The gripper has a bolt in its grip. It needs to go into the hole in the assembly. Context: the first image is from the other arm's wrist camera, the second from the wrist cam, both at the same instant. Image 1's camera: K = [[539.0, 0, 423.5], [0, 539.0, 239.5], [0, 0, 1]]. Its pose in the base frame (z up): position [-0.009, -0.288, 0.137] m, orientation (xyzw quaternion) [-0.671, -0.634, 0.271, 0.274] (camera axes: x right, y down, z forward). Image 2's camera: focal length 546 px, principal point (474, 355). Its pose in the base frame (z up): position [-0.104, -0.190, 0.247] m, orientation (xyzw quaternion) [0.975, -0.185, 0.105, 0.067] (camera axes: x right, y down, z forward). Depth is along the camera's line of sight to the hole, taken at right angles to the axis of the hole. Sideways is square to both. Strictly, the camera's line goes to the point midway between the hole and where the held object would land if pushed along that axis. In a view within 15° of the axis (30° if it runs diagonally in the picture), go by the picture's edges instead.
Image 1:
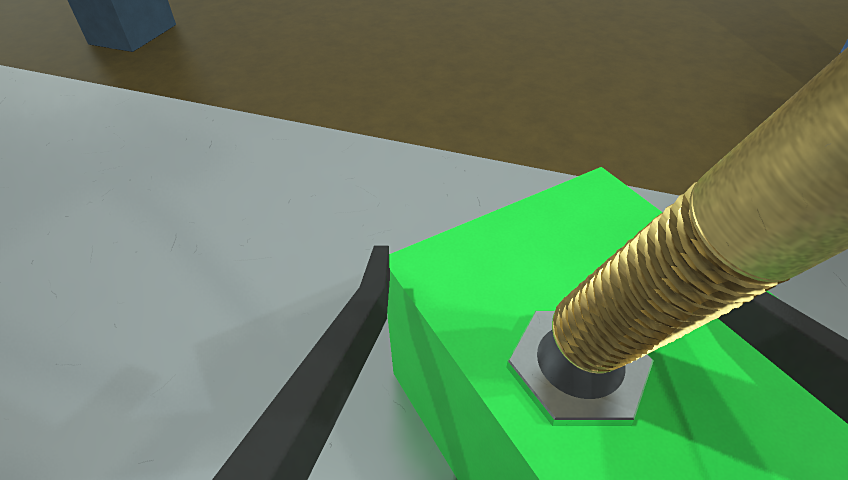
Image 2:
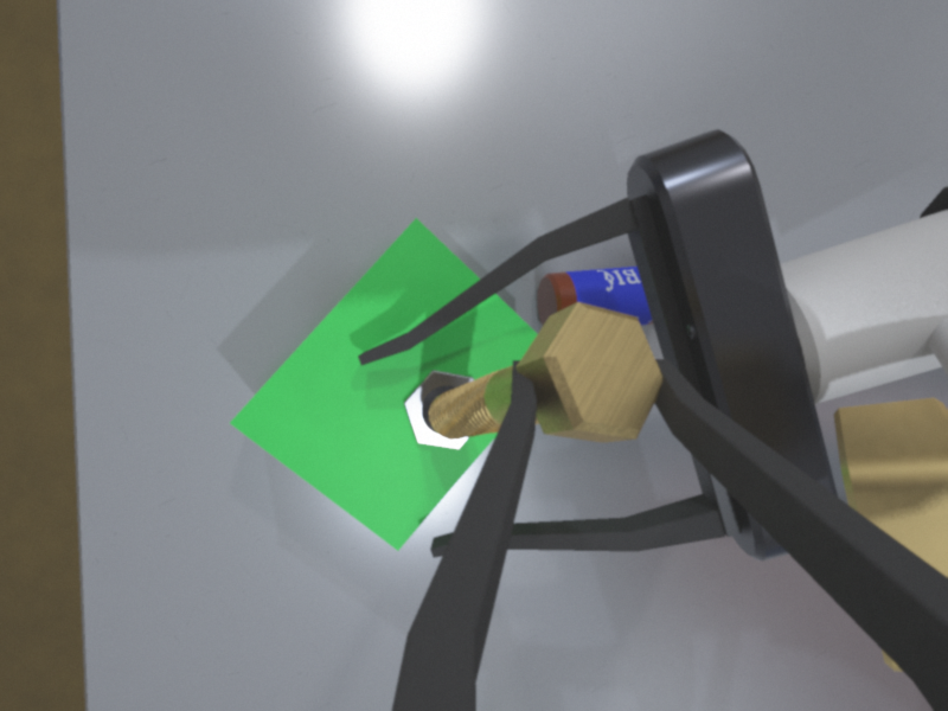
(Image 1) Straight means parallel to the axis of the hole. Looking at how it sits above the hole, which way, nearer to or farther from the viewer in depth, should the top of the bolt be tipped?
Away from the viewer
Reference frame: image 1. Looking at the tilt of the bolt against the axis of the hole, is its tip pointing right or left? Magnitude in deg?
left, 18.5°
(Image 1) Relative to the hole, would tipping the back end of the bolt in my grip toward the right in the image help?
No
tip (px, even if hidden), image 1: (589, 333)
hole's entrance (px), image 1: (580, 359)
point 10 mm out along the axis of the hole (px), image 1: (588, 336)
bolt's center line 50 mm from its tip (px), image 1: (740, 229)
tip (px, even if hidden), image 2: (451, 415)
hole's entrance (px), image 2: (446, 410)
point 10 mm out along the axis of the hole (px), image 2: (450, 415)
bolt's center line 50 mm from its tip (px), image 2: (508, 398)
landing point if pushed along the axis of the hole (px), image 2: (446, 410)
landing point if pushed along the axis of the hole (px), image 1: (580, 359)
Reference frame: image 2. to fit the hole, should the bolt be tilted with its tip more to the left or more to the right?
right
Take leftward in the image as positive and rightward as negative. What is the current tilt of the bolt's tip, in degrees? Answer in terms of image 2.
11.6°
